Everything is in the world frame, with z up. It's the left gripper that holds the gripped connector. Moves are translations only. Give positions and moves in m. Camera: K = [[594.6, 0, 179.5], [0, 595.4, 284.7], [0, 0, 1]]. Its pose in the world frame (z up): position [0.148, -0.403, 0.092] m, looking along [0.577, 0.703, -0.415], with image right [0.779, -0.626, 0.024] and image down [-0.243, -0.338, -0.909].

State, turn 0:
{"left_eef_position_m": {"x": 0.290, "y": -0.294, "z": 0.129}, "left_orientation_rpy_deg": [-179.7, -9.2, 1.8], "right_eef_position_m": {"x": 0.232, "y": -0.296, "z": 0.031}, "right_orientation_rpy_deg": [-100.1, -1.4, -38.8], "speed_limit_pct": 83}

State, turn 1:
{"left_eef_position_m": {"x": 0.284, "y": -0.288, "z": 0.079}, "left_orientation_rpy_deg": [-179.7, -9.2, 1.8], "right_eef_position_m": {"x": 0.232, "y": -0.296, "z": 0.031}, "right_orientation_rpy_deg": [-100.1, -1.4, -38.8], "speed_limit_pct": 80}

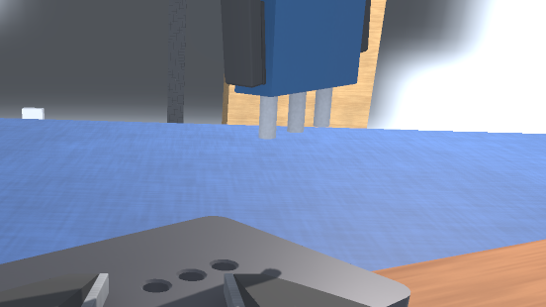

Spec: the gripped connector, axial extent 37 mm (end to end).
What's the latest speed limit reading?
80%
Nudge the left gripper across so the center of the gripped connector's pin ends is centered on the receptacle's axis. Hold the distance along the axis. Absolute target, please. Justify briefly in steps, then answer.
Now at {"x": 0.284, "y": -0.288, "z": 0.079}
Move by {"x": -0.039, "y": -0.002, "z": 0.000}
x: 0.284 - 0.039 = 0.245
y: -0.288 - 0.002 = -0.290
z: 0.079 + 0.000 = 0.079
So: {"x": 0.245, "y": -0.290, "z": 0.079}
